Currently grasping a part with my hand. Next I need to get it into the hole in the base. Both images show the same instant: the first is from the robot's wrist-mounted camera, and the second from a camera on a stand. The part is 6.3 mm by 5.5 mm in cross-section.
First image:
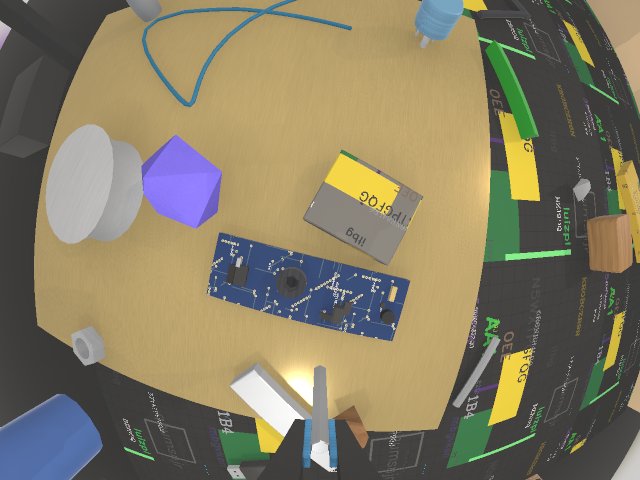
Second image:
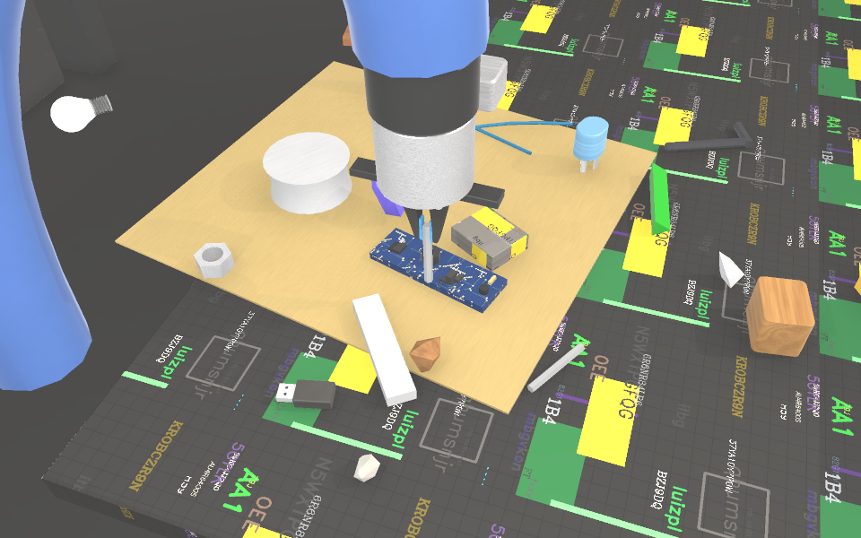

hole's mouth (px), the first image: (290, 283)
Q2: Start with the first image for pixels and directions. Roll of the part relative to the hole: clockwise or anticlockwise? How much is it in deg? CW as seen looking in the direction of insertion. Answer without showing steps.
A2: 14° anticlockwise
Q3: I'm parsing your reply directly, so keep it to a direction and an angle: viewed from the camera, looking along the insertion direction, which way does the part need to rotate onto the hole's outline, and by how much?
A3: clockwise 14°
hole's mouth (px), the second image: (430, 251)
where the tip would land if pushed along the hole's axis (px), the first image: (320, 359)
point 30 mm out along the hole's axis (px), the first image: (282, 296)
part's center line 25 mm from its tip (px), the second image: (428, 255)
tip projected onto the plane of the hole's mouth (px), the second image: (429, 291)
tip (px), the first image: (320, 370)
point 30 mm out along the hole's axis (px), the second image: (429, 222)
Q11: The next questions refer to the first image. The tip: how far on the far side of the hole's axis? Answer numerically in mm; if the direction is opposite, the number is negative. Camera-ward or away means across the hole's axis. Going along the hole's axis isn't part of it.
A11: 37.3
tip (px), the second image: (428, 280)
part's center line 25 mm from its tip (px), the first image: (320, 399)
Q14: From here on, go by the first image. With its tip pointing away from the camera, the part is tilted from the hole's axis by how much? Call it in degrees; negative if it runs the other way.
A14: 0
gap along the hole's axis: 11.8 mm
